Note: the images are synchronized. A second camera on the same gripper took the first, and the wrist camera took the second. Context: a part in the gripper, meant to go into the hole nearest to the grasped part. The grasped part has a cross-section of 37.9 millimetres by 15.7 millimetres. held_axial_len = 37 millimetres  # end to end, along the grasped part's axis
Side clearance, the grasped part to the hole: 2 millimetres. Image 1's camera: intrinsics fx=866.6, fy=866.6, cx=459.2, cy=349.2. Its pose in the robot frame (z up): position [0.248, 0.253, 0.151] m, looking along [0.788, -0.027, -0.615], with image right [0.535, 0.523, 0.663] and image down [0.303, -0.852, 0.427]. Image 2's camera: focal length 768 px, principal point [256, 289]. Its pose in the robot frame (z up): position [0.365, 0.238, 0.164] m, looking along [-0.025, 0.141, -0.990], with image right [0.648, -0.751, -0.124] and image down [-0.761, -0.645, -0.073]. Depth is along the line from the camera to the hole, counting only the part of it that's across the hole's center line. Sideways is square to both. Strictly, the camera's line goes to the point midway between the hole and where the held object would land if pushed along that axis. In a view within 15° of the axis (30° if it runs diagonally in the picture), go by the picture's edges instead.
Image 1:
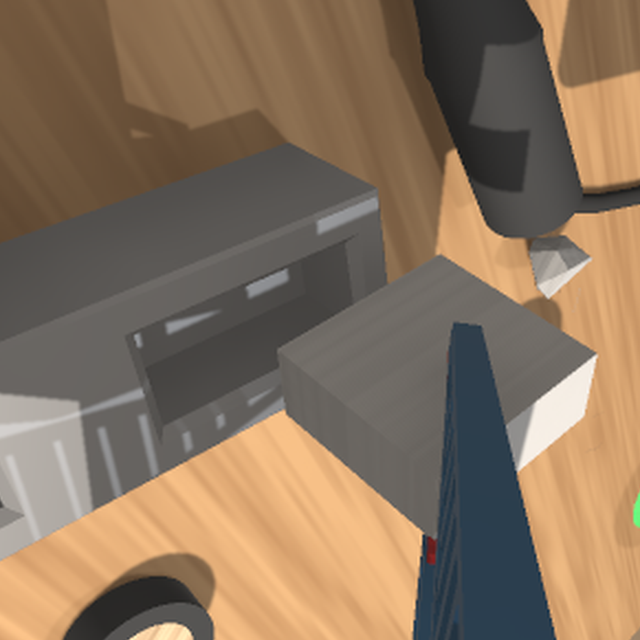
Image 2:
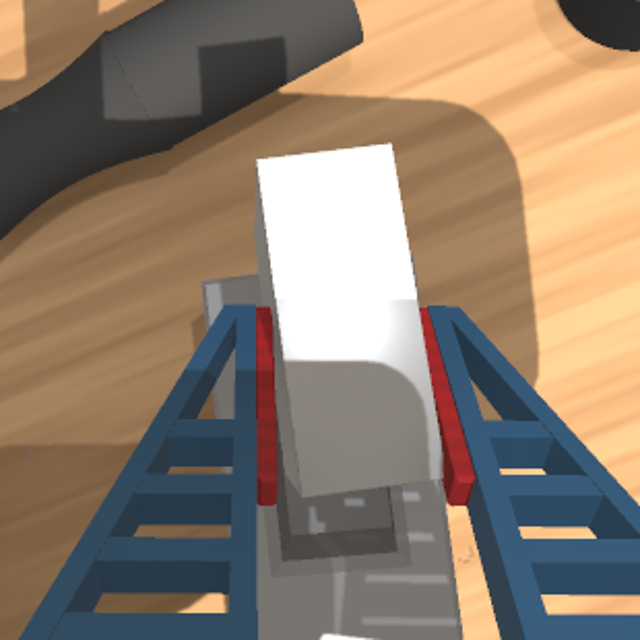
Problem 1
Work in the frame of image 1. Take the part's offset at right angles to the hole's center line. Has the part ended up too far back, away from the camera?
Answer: Yes
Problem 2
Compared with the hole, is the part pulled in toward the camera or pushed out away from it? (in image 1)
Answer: Pushed out
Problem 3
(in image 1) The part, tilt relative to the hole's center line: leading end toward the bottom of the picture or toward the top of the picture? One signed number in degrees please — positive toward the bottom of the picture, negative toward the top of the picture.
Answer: -0.9
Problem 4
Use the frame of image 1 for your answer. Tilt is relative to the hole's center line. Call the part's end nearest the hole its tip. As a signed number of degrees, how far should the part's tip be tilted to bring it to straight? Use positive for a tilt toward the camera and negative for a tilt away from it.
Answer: -9.4°
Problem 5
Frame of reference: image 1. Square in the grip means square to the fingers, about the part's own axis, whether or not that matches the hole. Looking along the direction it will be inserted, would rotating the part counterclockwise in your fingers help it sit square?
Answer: No
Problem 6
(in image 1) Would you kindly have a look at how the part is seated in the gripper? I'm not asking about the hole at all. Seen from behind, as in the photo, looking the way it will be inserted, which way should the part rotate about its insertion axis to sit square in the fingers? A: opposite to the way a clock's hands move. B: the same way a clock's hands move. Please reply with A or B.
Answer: B
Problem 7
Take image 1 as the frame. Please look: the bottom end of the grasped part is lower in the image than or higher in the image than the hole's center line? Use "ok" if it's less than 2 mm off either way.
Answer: higher
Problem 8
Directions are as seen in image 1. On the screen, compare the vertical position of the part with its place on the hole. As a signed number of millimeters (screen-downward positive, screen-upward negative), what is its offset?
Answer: -11.7 mm
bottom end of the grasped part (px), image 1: [365, 331]
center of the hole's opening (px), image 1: [262, 336]
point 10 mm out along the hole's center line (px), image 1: [293, 360]
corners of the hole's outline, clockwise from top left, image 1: [139, 340], [351, 246], [362, 332], [168, 431]
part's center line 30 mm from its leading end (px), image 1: [486, 420]
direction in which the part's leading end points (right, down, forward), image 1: [-0.72, -0.50, 0.48]
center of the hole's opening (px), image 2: [324, 434]
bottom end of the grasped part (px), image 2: [318, 345]
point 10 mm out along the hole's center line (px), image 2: [322, 441]
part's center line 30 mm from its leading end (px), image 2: [340, 321]
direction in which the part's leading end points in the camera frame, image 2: [-0.01, 0.17, 0.99]
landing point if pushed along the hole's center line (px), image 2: [320, 345]
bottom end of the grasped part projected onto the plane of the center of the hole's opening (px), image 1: [332, 308]
